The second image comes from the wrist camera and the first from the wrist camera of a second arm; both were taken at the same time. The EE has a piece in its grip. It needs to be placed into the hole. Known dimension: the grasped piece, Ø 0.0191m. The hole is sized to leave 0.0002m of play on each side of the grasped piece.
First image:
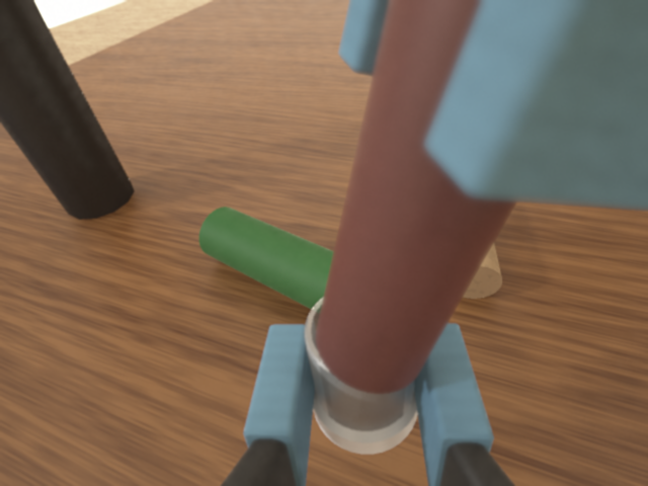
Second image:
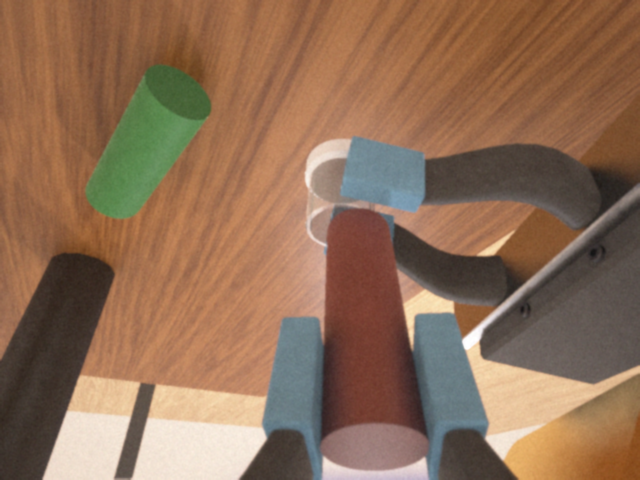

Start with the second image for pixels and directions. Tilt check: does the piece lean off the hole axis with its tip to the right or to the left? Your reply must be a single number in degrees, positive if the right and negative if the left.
-1
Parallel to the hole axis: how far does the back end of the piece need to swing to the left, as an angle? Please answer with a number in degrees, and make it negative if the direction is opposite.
1
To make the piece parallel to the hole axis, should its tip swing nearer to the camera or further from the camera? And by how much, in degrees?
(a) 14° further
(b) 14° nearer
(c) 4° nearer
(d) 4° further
b
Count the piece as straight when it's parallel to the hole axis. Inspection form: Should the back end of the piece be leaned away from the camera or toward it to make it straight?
The back end should be leaned 14° away from the camera.
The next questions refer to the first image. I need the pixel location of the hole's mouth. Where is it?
(361, 326)
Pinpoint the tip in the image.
(369, 341)
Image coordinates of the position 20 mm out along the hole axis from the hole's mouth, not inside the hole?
(358, 248)
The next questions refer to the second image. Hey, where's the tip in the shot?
(358, 233)
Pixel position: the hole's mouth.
(340, 228)
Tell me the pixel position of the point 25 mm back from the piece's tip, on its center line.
(362, 294)
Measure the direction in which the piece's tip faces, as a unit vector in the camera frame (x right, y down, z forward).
[0.03, -0.62, 0.79]
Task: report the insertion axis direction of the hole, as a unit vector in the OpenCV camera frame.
[0.04, -0.79, 0.62]
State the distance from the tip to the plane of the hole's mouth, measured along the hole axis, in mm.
2.4 mm
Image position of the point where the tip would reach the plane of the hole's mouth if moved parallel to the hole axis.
(357, 227)
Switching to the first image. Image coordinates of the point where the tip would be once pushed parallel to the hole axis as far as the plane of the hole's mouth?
(369, 349)
